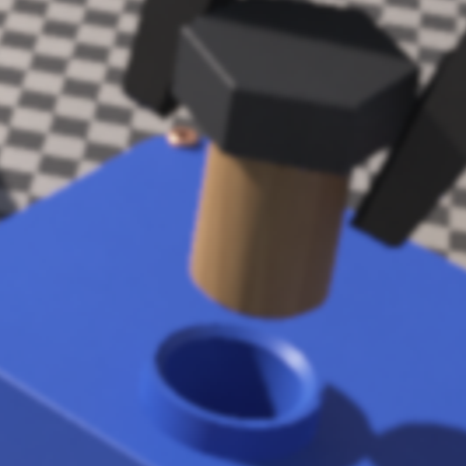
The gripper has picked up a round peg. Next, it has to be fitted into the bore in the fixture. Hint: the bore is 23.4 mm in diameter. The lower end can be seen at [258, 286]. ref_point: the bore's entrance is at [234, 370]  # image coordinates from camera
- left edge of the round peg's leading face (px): [200, 274]
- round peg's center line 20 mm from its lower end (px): [275, 187]
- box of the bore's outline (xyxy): [164, 329, 304, 414]
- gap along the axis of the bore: 17.9 mm
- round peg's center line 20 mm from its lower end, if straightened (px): [275, 187]
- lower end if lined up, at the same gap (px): [249, 285]
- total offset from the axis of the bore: 1.4 mm
